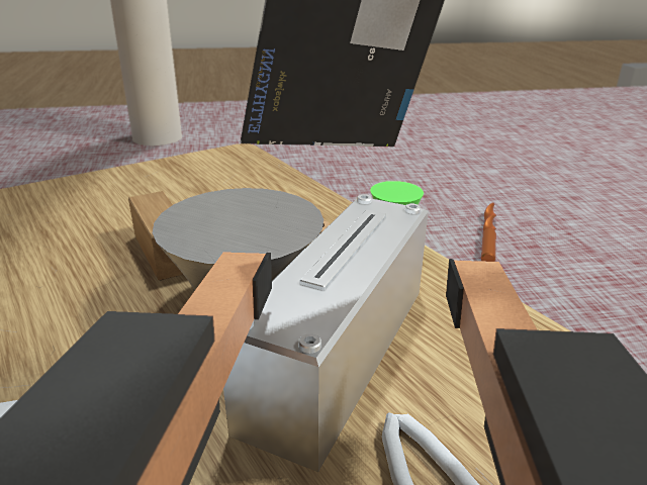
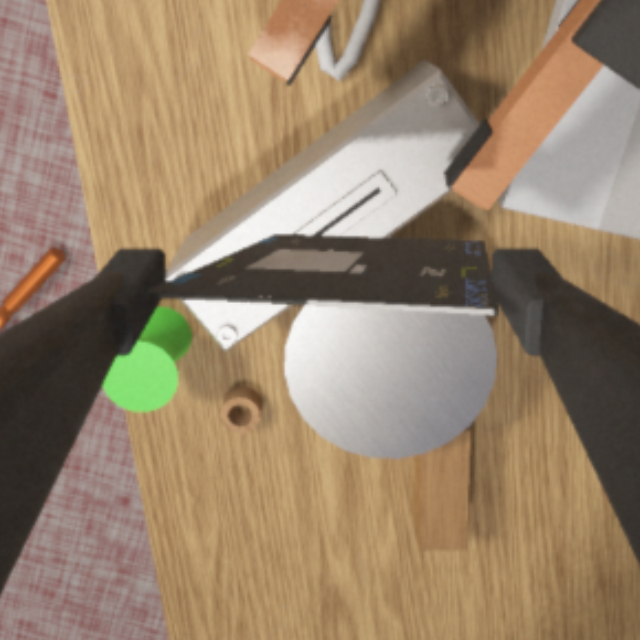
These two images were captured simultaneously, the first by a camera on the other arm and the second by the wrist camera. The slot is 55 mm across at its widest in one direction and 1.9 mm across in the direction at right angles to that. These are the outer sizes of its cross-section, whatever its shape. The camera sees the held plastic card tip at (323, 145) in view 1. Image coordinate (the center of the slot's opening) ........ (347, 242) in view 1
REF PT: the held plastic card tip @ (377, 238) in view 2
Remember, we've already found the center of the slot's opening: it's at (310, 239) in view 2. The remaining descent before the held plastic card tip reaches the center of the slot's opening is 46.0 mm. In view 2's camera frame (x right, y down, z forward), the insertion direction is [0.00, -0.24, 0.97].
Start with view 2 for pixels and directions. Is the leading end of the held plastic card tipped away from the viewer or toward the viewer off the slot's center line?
away
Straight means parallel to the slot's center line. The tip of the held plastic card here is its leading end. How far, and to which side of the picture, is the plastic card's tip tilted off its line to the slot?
9° to the right
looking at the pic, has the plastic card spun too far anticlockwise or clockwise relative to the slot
clockwise
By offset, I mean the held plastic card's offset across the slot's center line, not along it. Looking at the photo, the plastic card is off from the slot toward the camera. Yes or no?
Yes
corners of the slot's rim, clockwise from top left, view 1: (370, 214), (375, 215), (319, 277), (314, 276)
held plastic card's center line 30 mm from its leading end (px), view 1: (349, 47)
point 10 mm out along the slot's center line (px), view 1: (348, 219)
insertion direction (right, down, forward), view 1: [-0.01, 0.88, 0.48]
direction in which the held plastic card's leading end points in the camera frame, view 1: [-0.25, 0.81, 0.53]
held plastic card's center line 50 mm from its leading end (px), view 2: (349, 267)
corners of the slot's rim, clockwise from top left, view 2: (242, 285), (377, 187), (380, 192), (245, 290)
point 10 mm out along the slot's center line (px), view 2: (309, 249)
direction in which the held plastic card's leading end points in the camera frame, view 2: [0.17, -0.06, 0.98]
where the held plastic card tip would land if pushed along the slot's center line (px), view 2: (369, 195)
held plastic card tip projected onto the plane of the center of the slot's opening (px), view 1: (322, 272)
